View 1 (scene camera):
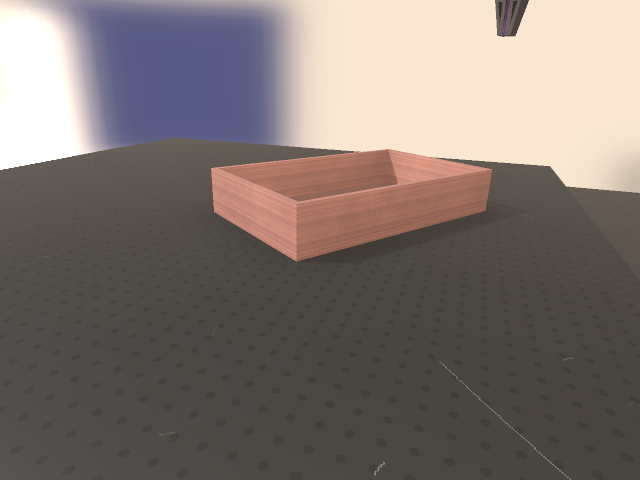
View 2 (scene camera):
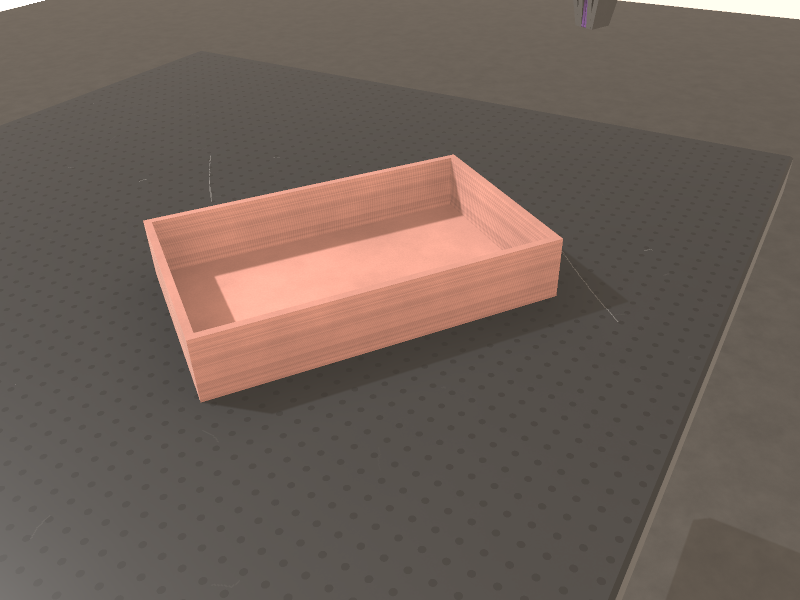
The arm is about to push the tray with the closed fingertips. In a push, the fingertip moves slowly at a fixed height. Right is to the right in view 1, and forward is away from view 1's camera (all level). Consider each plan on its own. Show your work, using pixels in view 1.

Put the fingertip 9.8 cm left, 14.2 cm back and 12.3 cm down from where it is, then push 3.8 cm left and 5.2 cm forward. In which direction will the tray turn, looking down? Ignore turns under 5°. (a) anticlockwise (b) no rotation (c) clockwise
Center of mass: (354, 198)
Path: (396, 250) to (326, 219)
Looking along the push, its line passes 5.5 cm left of the center of mass.
Pushing on the left turns it clockwise.
Answer: c

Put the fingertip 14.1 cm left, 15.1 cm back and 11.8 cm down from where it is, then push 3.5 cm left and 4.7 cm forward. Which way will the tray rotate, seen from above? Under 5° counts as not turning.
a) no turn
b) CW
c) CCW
Center of mass: (354, 198)
Path: (320, 246) to (265, 218)
Looking along the push, its line passes 9.4 cm left of the center of mass.
Pushing on the left turns it clockwise.
Answer: b
